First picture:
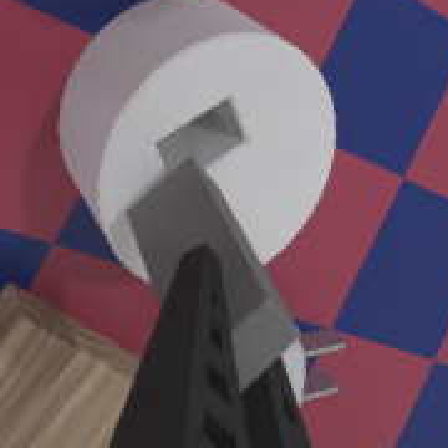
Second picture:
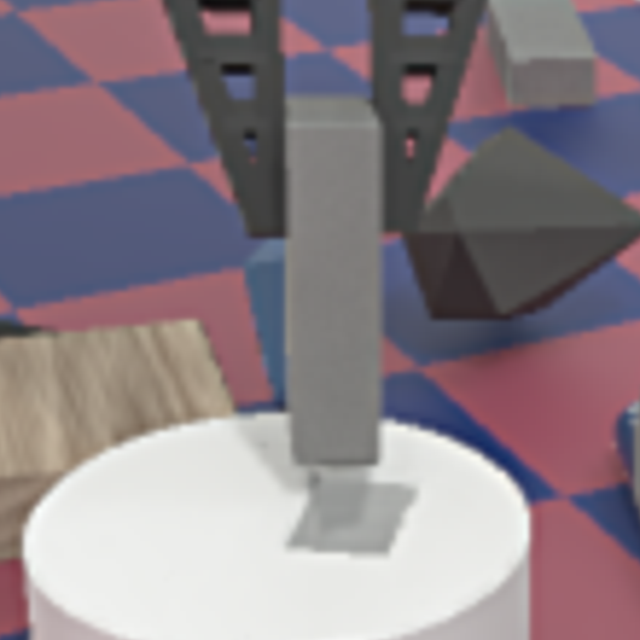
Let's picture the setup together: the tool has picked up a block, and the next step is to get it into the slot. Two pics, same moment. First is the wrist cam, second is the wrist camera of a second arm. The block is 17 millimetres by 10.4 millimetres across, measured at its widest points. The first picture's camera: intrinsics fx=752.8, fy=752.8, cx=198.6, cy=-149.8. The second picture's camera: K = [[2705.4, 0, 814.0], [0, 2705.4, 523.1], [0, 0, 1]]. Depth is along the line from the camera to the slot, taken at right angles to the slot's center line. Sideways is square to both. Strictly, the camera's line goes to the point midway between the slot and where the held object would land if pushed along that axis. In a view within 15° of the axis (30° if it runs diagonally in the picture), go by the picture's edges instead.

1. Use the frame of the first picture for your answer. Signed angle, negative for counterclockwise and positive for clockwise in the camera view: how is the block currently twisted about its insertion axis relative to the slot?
-15.8°

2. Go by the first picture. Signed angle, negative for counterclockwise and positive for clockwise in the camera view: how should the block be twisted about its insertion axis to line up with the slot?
15.8°

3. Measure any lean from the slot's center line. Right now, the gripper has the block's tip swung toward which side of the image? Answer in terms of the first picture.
Right

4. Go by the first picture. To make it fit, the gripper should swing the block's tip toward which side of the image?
Left

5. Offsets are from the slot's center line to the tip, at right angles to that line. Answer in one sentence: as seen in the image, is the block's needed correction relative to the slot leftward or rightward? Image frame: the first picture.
Its needed correction is rightward.

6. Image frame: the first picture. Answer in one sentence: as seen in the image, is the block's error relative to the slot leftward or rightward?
Its error is leftward.

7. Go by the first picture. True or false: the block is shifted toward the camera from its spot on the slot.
False
